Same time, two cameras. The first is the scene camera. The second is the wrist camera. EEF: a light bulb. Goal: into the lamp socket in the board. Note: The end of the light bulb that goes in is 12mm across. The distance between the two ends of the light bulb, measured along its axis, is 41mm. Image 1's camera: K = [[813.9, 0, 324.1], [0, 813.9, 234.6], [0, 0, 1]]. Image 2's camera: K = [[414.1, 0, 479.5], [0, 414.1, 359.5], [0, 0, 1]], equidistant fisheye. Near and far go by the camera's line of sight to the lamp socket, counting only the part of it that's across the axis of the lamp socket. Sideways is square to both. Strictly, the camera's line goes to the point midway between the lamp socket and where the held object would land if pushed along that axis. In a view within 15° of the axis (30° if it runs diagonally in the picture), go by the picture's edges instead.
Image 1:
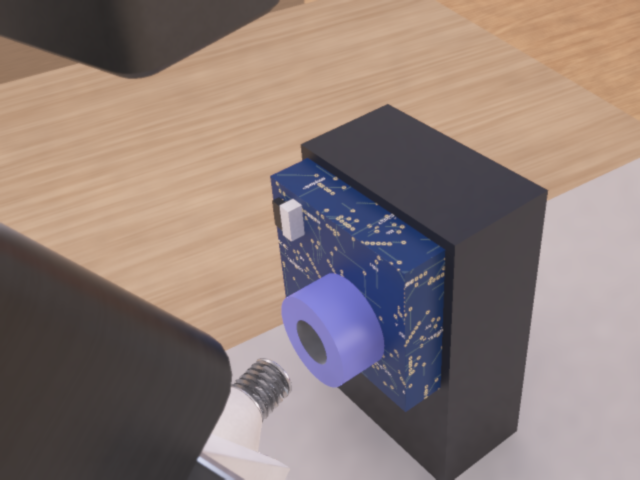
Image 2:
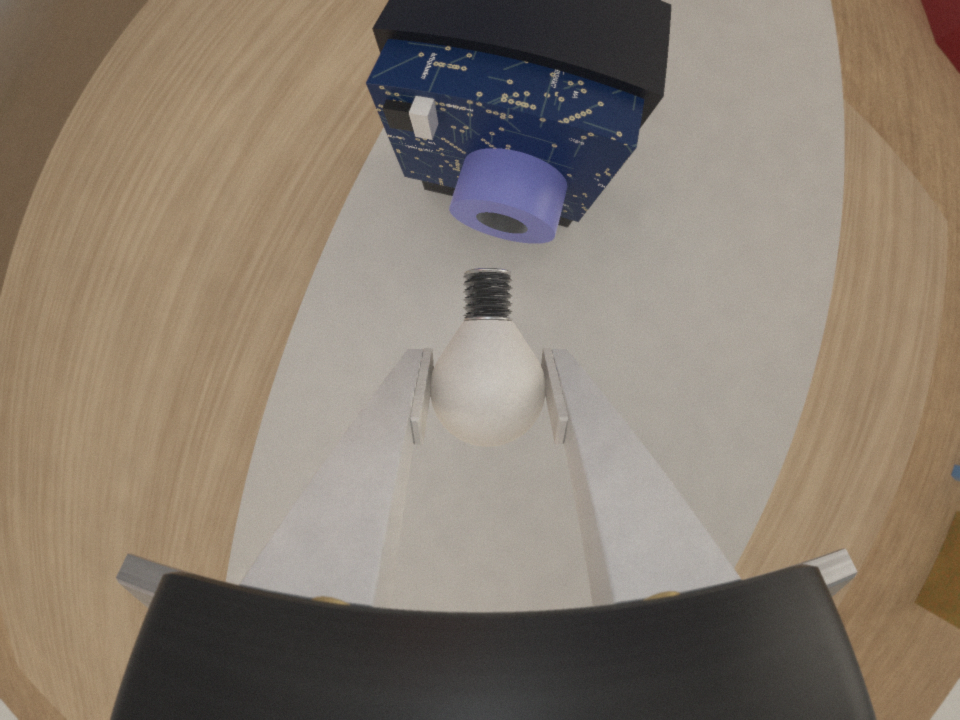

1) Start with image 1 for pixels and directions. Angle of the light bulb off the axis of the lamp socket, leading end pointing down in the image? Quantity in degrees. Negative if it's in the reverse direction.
-12
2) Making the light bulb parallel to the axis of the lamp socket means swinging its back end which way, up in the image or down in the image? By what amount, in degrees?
12° up
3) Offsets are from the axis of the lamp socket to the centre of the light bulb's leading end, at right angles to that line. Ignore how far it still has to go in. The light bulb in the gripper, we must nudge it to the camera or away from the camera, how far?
To the camera, 3.1 mm.
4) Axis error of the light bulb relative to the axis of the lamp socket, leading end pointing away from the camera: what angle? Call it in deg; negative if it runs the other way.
10
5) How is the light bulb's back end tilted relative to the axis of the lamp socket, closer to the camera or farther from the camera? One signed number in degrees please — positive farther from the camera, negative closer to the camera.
-10
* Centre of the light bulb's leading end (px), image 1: (274, 375)
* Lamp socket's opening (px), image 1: (311, 342)
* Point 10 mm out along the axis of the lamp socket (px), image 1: (279, 361)
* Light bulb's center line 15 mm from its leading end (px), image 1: (234, 415)
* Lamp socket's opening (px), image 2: (501, 223)
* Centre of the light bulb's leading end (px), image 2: (487, 272)
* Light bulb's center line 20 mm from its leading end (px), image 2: (487, 355)
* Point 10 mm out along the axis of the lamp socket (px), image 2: (490, 262)
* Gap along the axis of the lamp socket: 11.7 mm
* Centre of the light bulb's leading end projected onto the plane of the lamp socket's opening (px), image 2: (500, 227)
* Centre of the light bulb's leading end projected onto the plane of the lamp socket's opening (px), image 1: (312, 352)
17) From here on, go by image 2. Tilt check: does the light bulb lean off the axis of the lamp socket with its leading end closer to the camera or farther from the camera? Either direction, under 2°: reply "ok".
ok
